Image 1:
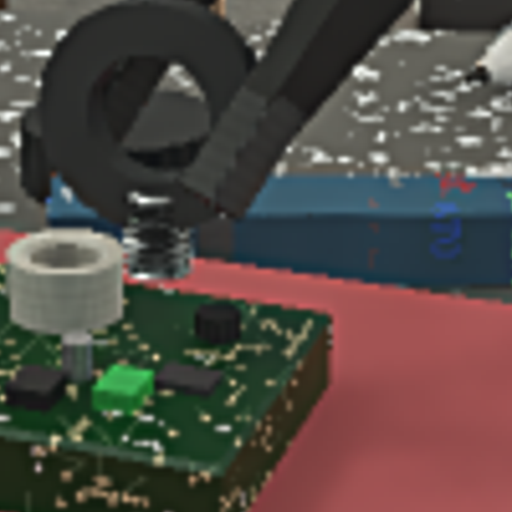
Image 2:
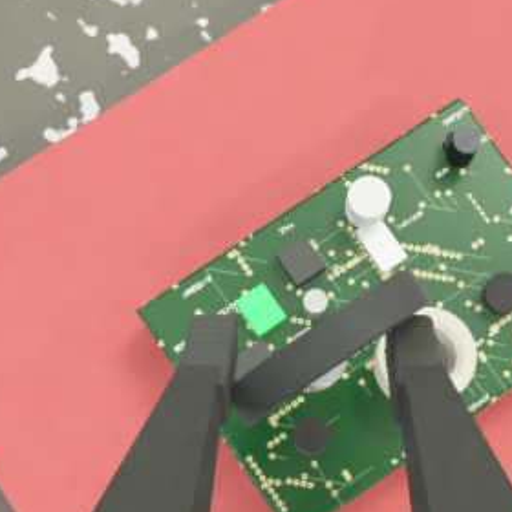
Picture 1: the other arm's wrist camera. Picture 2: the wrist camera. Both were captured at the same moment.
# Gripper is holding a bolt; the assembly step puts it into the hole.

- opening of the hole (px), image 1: (65, 251)
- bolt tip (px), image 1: (158, 272)
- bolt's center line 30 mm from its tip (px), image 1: (154, 66)
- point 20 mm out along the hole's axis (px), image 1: (62, 126)
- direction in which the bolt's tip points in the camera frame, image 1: [0.00, 0.96, 0.28]
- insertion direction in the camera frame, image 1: [-0.02, 0.93, 0.37]
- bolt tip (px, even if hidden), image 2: (309, 364)
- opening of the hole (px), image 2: (427, 355)
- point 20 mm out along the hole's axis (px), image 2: (447, 334)
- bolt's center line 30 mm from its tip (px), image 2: (334, 341)
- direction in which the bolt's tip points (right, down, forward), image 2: [-0.12, 0.07, 0.99]
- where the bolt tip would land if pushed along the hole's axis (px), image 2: (308, 367)
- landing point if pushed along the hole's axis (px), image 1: (158, 295)

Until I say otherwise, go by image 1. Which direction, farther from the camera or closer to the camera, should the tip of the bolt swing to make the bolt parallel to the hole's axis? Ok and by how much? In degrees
farther, 6°

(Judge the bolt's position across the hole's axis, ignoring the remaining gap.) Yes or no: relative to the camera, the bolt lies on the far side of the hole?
No

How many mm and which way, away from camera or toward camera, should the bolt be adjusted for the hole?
16.3 mm away from the camera.

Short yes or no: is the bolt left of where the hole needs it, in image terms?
No

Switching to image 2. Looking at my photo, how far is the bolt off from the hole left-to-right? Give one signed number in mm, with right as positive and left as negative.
-21.0 mm

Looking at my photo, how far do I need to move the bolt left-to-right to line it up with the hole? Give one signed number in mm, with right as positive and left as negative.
+21.0 mm
